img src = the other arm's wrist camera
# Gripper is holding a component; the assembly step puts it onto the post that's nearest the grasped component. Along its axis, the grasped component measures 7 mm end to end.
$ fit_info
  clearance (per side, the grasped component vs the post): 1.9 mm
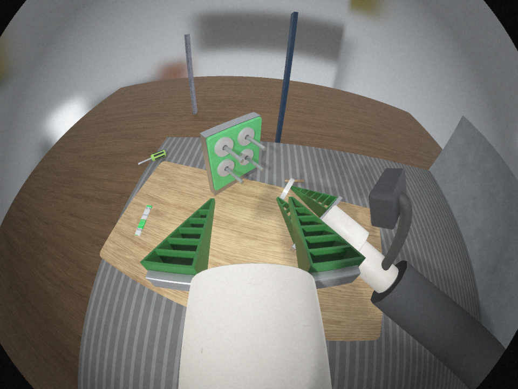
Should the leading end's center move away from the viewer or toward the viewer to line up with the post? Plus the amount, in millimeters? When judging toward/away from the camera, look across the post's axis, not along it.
Can't tell exactly from this view: somewhere between 8.0 mm toward and 5.0 mm away. I'd look again from closer, or from another side.
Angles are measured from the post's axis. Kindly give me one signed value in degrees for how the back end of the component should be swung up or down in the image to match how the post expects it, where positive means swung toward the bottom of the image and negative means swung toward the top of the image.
+9°
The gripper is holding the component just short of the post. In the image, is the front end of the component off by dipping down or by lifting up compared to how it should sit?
down
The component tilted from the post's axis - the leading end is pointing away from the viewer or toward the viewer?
Toward
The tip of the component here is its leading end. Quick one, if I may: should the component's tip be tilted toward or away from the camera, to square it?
Away
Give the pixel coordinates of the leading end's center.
[284, 189]
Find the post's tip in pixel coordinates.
[242, 161]
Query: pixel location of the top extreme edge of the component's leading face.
[291, 177]
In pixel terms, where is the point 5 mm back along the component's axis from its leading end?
[287, 191]
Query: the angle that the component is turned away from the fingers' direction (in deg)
20
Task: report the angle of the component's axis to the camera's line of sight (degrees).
88
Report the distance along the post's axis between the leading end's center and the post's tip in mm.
96.0 mm
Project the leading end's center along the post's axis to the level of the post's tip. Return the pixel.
[243, 157]
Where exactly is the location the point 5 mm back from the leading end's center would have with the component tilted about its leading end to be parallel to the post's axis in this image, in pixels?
[286, 191]
